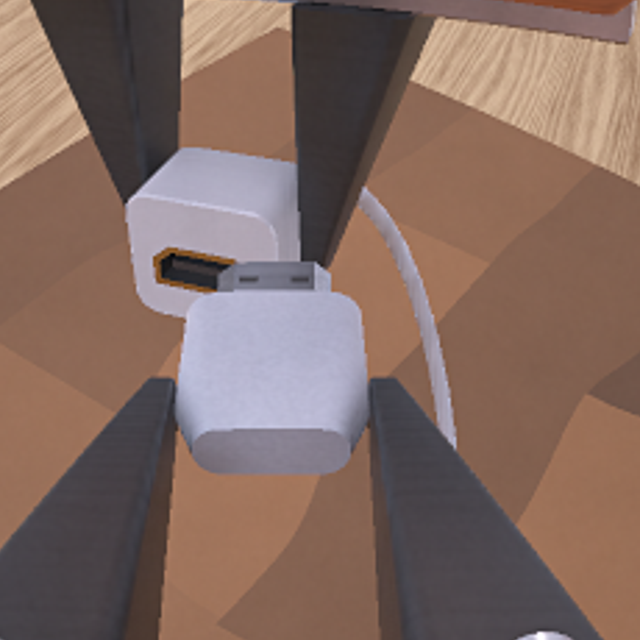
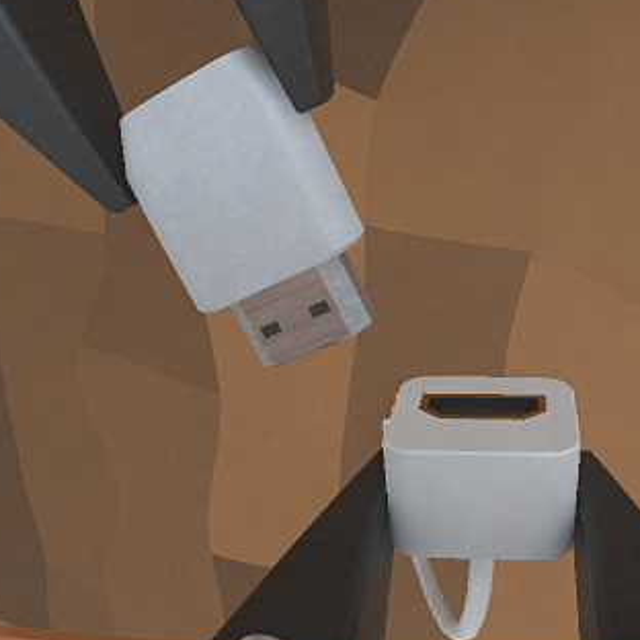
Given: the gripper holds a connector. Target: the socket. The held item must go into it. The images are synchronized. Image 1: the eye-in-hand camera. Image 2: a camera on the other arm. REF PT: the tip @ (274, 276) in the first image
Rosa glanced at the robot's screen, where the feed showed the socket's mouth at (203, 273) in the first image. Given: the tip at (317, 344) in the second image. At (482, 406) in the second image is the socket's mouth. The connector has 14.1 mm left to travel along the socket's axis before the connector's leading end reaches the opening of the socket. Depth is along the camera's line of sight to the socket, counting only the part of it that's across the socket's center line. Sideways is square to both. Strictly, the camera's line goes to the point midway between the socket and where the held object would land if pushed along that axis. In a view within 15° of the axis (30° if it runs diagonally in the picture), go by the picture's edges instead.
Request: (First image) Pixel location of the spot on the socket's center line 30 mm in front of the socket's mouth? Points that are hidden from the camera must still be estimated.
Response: (104, 398)
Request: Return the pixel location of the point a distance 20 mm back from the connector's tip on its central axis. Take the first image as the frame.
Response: (272, 375)
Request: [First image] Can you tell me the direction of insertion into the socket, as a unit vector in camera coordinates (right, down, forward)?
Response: [0.39, -0.64, 0.66]
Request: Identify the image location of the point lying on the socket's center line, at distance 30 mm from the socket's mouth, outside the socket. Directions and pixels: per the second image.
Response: (481, 179)
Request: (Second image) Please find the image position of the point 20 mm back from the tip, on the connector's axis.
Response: (234, 185)
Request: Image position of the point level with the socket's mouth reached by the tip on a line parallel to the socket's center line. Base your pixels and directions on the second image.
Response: (330, 453)
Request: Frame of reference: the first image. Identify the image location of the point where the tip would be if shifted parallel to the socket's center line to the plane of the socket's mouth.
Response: (313, 221)
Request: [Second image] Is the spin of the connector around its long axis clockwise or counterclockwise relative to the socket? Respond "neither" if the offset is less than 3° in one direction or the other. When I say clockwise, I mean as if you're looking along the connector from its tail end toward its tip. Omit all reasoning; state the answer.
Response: neither
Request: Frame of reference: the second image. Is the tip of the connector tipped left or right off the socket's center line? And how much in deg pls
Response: Right, 21°
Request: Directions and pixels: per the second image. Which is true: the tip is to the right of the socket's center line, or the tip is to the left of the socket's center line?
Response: Left
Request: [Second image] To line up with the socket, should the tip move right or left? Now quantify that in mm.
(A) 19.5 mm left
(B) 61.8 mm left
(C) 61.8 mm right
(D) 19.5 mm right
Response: D
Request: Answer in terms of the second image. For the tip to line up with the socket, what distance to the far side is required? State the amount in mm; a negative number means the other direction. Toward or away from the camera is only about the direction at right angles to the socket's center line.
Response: 9.8
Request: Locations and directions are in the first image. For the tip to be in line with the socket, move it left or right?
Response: Left
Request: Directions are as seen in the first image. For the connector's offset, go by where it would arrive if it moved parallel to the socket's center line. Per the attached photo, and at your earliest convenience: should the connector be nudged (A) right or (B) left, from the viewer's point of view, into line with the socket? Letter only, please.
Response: B
